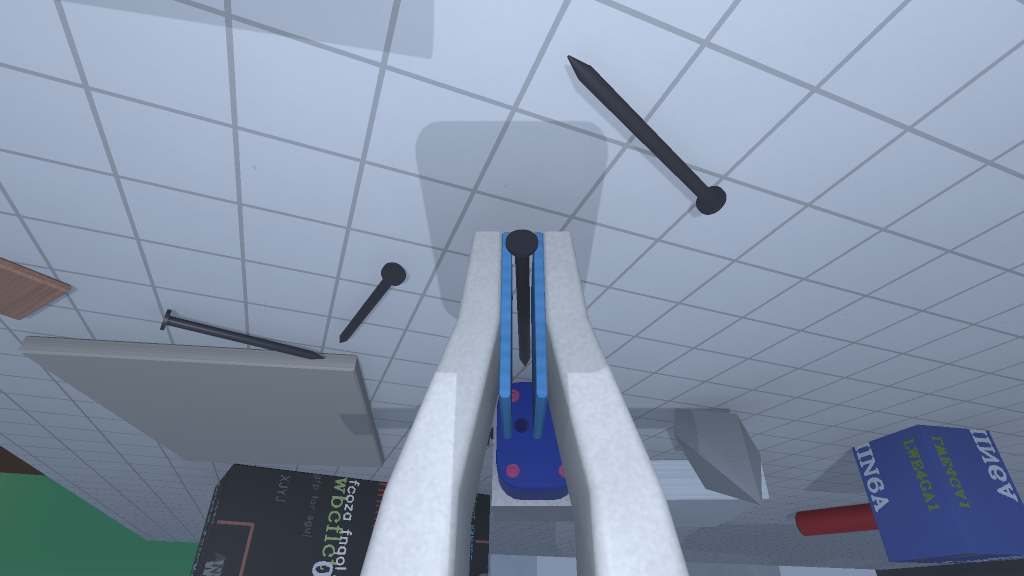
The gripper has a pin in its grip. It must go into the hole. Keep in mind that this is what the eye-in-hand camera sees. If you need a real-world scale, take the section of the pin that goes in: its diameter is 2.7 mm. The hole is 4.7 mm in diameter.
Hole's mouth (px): [521, 424]
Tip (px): [525, 365]
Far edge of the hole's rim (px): [521, 418]
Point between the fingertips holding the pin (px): [522, 266]
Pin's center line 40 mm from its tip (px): [522, 257]
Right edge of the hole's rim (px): [528, 425]
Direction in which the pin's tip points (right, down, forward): [0.02, 0.61, 0.79]
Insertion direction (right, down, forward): [0.00, 0.53, 0.85]
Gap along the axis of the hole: 56 mm
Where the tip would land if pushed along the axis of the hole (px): [523, 433]

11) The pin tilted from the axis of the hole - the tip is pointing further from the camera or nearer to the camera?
Nearer

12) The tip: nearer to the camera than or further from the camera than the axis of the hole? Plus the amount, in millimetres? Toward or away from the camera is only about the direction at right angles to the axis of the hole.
Nearer, 3 mm

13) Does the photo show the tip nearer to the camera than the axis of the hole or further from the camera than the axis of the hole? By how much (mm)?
Nearer, 3 mm
